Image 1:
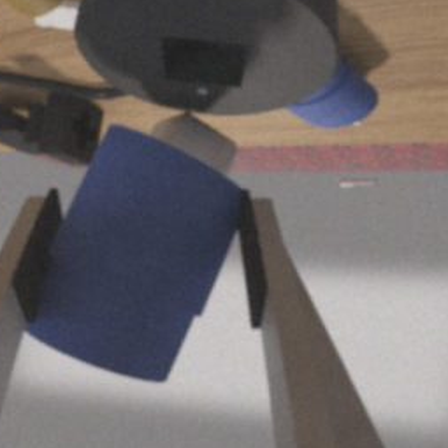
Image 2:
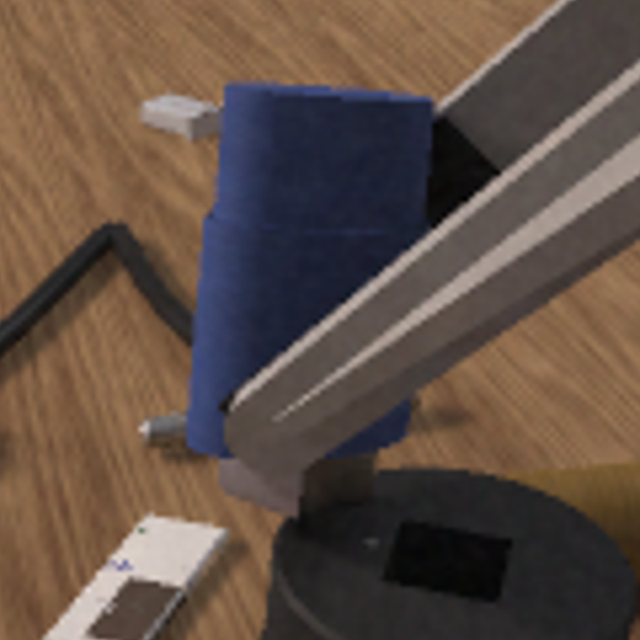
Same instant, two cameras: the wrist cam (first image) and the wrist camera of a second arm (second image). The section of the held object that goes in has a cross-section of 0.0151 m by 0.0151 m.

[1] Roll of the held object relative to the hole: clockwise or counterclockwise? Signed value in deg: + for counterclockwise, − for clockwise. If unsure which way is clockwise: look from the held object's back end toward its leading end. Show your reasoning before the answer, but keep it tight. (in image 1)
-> Across its leading end, its midline runs from (174, 115) to (219, 144)
Matched to the hole, that would run from (170, 119) to (224, 140)
So it's rolled about 31° clockwise
Answer: -31
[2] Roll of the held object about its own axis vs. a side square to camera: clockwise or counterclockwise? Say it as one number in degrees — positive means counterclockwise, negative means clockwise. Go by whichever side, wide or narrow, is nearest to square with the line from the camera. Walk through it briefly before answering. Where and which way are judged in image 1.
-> Across its leading end, its midline runs from (174, 115) to (219, 144)
Square to the camera, that would run from (170, 118) to (223, 141)
So it's rolled about 24° clockwise
Answer: -24
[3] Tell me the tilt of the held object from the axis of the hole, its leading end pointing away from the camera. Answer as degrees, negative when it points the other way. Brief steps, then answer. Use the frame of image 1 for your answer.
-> If it were straight, the held object would be seen about 67° from end-on
It's seen about 71° from end-on
Its back end leans 71 - 67 = 4° away from the camera, so its leading end points toward the camera
Answer: -4
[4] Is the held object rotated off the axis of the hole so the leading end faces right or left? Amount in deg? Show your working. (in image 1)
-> Leading end at (197, 130)
50 mm back along its center line: (107, 333)
If it were straight, that would be at (170, 353)
The difference has a component of 66.2 px left
At about 4.75 px/mm, that's 66.2 / 4.75 = 13.9 mm
Its back end leans asin(13.9 / 50) = 16° that way, so its leading end points right
Answer: 16° right
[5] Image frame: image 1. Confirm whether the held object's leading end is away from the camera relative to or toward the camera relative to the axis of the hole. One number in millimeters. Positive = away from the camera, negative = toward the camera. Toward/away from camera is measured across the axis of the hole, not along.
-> 22.2
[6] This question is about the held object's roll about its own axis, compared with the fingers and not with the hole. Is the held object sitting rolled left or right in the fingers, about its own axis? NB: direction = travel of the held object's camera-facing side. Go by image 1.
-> Right
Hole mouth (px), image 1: (204, 63)
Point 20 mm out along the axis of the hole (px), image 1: (192, 162)
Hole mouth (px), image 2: (448, 560)
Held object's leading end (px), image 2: (294, 499)
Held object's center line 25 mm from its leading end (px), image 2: (311, 320)
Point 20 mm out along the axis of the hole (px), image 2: (468, 434)
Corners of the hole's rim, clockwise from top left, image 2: (401, 518), (512, 540), (498, 604), (380, 581)
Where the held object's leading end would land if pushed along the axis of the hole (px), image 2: (291, 527)
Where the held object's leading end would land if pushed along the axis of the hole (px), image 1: (199, 112)
